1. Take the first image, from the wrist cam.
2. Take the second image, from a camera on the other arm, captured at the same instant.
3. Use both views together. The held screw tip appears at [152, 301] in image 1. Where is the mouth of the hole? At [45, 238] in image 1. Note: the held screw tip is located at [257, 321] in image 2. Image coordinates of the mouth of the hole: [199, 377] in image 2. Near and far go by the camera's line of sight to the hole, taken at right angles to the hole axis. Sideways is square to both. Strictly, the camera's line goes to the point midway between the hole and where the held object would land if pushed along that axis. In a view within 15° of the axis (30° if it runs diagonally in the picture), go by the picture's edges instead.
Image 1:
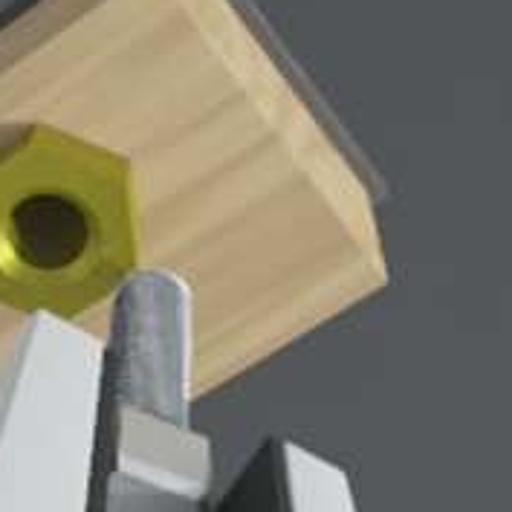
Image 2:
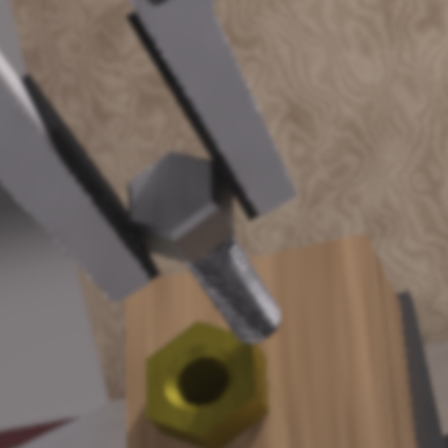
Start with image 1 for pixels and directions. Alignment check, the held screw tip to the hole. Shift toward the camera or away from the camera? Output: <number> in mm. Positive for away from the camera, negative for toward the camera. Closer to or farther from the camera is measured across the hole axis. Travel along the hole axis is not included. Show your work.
Image 1: tip at [152, 301], hole at [45, 238]
Image 2: tip at [257, 321], hole at [199, 377]
Let g be the gap along the axis, d the offset away from image 1's camera, and s the offset to the right in image 1
s ≈ 14.6 mm
In image 1 it looks 4.1 mm out along the axis: 0.45 g + 0.89 d - 0.08 s = 4.1
In image 2 it looks 1.4 mm out along the axis: 0.56 g - 0.81 d + 0.17 s = 1.4
Solving: g = 3.8 mm, d = 4.0 mm
So: -4.0

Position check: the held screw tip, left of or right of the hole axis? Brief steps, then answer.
Tip at [152, 301], hole at [45, 238]
Gap along the axis ≈ 4.0 mm
Pushed straight in, it lands at [154, 286]
Its miss has a component of 115.8 px right
Scale that way ≈ 7.92 px/mm
Offset = 115.8 / 7.92 = 14.6 mm
So: right

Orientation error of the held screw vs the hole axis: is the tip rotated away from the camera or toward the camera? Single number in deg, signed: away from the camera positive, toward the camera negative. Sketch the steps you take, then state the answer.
Tip at [152, 301]
30 mm back along its center line: [139, 440]
If it were straight, that would be at [139, 436]
The difference has a component of 3.7 px away from the camera
At about 8.06 px/mm, that's 3.7 / 8.06 = 0.5 mm
Its rear end leans asin(0.5 / 30) = 1° that way, so its tip points toward the camera
So: -1
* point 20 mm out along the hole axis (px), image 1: [24, 314]
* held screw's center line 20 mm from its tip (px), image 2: [223, 270]
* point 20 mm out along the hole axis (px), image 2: [160, 329]
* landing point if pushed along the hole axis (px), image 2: [263, 331]

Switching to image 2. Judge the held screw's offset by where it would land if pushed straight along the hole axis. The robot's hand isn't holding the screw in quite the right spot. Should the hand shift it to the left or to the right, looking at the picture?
It should shift it to the left.

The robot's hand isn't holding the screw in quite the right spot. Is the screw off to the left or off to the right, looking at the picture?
It's off to the right.
